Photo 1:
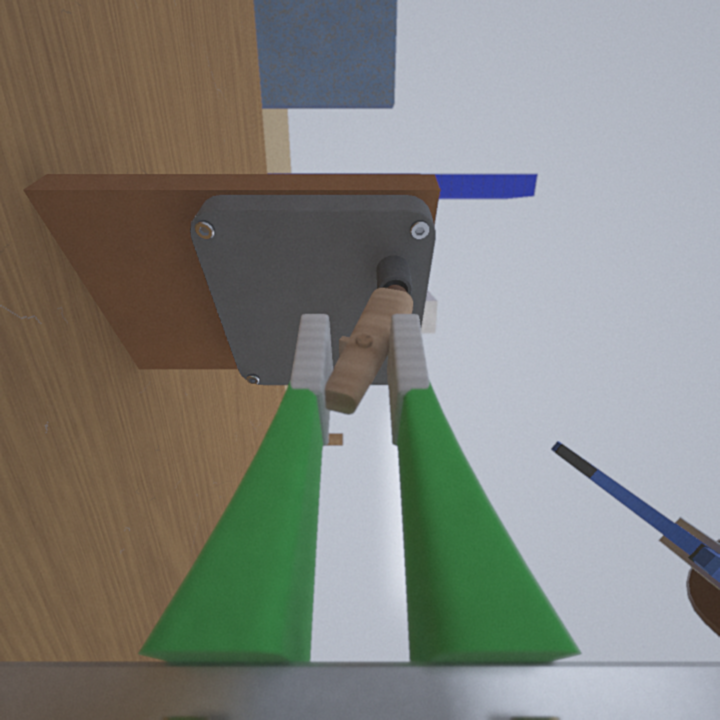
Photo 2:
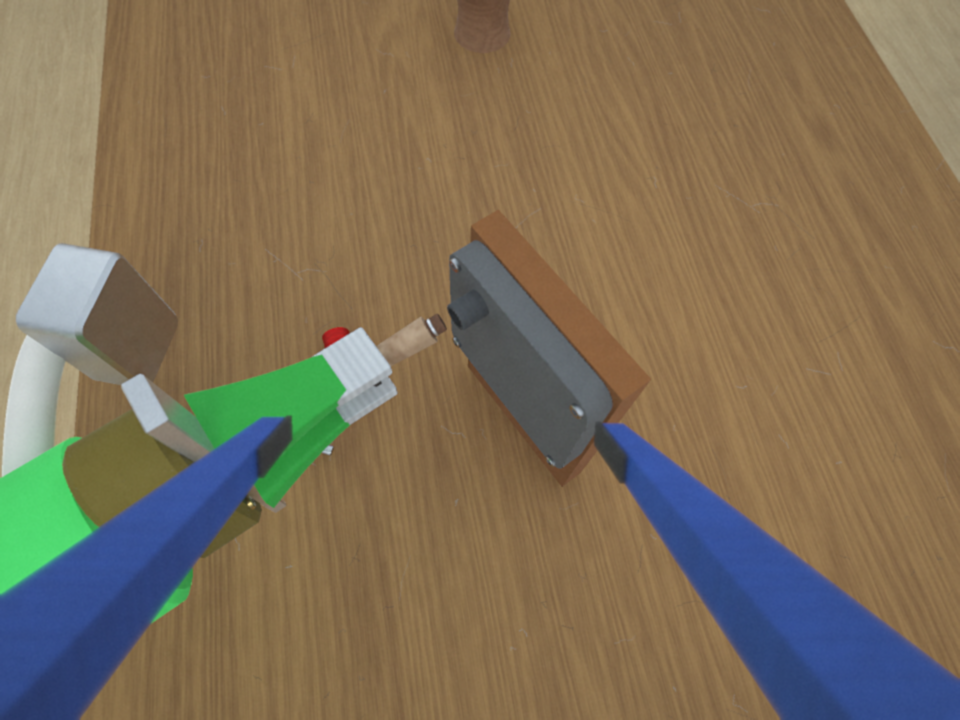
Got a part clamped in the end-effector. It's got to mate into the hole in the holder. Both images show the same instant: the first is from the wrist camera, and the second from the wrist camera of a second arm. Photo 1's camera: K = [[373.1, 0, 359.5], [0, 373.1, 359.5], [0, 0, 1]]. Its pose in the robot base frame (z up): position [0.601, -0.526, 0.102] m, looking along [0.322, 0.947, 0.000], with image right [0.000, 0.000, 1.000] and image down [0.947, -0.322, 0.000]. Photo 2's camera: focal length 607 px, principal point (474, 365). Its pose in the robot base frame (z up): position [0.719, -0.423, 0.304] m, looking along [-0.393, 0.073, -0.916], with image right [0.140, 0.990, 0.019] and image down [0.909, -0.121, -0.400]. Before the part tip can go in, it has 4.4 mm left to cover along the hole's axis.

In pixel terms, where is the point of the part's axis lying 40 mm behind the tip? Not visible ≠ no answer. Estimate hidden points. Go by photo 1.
(351, 378)

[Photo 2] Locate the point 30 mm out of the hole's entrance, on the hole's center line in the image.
(383, 362)

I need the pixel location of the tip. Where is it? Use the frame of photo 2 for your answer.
(442, 321)

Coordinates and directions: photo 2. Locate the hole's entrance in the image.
(454, 318)

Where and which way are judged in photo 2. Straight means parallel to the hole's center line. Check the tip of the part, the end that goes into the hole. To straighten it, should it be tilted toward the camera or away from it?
Away from it

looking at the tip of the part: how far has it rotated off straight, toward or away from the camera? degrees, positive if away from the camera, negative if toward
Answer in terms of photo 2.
-21°

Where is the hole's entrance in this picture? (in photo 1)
(394, 290)

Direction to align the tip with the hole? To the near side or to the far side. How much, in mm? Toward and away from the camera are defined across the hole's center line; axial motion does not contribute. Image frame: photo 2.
near side, 0.6 mm

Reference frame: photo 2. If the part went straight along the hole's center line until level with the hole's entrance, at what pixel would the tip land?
(452, 315)

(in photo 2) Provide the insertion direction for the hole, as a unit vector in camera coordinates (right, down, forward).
[0.81, -0.53, 0.25]

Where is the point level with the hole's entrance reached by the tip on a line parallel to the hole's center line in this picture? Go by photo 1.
(395, 286)

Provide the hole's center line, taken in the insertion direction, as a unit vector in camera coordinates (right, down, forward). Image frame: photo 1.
[0.00, -0.73, 0.69]

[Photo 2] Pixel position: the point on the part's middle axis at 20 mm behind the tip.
(394, 349)

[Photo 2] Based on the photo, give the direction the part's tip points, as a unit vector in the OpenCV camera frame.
[0.86, -0.50, -0.10]

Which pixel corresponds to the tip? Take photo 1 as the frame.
(396, 295)

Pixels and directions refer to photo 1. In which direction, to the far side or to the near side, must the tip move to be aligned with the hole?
far side

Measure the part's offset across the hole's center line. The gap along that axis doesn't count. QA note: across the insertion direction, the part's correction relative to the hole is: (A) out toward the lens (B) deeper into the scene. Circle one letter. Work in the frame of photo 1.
B

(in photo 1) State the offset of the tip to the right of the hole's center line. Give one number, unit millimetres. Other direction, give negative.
+0.2
